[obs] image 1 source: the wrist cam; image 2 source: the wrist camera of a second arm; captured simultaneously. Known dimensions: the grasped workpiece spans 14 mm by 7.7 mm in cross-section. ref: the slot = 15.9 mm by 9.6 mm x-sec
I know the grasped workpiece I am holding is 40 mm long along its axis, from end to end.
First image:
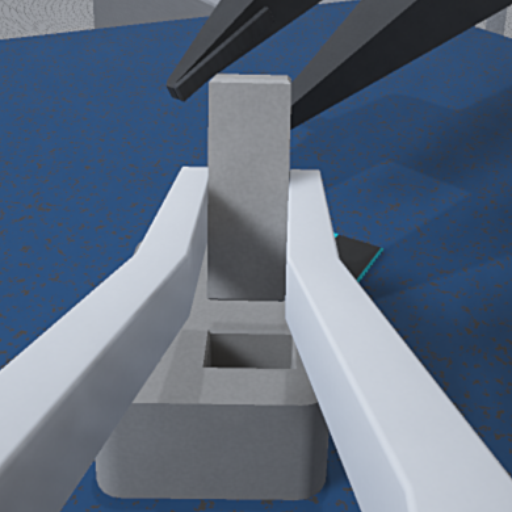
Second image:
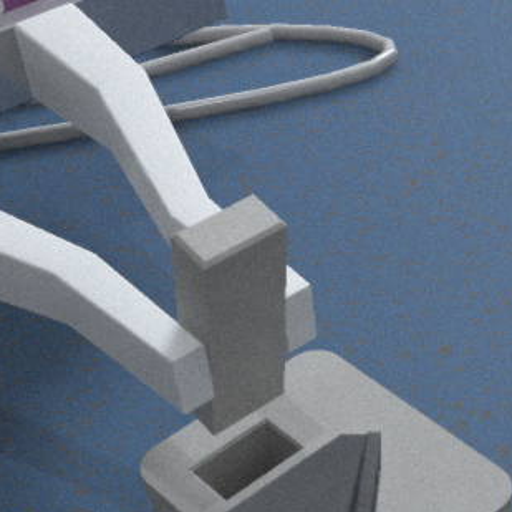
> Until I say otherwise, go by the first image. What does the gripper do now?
Swing the grasped workpiece's upper end 13° closer to the camera, pivoting on its tip. Shift the grasped workpiece 0.7 mm right. Then push it straight in.

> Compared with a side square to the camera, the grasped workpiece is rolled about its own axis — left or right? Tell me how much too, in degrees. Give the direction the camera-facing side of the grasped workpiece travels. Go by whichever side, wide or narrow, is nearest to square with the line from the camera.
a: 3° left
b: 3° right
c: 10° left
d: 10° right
a

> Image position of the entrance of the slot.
(250, 348)

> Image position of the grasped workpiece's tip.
(248, 293)

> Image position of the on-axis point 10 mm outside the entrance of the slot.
(251, 303)

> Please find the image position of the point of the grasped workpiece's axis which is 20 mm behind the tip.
(249, 185)

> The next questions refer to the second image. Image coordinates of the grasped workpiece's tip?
(235, 401)

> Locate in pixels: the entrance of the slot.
(246, 458)

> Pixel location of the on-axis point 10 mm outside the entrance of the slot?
(236, 416)

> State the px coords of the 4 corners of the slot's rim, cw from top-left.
(191, 469), (265, 420), (300, 447), (225, 499)

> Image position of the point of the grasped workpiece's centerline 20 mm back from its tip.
(232, 321)

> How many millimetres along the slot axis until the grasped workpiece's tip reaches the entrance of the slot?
12.5 mm

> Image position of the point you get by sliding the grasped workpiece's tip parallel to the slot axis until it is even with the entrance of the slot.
(247, 454)

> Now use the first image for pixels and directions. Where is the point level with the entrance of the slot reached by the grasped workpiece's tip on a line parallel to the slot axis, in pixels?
(247, 350)

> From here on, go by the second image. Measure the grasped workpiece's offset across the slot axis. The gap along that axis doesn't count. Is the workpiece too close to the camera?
No.
